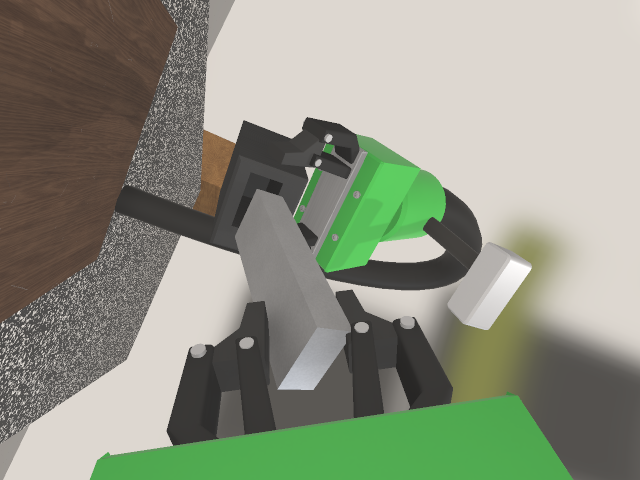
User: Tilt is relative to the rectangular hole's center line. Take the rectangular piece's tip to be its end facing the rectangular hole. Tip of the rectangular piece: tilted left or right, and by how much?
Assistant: Left by 11°
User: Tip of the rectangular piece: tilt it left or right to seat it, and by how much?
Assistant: Right by 11°
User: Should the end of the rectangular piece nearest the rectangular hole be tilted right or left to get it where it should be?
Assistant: right
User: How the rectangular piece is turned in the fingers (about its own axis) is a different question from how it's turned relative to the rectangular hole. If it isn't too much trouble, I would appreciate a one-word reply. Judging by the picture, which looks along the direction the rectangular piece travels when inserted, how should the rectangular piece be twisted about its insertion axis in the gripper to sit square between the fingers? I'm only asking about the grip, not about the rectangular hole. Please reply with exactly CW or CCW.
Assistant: CCW
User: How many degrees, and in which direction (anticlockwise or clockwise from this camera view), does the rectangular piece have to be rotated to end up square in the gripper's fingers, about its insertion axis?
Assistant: 32°, anticlockwise
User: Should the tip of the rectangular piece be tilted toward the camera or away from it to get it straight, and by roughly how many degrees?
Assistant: Away from the camera, 4°
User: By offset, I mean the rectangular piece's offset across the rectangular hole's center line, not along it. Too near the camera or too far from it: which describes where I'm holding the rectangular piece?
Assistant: Too far from it.
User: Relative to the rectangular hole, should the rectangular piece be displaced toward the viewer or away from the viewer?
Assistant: Toward the viewer
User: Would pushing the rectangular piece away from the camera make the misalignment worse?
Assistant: Yes
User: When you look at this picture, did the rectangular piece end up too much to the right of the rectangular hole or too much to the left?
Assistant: right
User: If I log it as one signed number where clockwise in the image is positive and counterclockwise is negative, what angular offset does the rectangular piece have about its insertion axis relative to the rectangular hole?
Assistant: 4°
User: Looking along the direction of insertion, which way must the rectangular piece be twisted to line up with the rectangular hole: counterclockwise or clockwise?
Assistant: counterclockwise
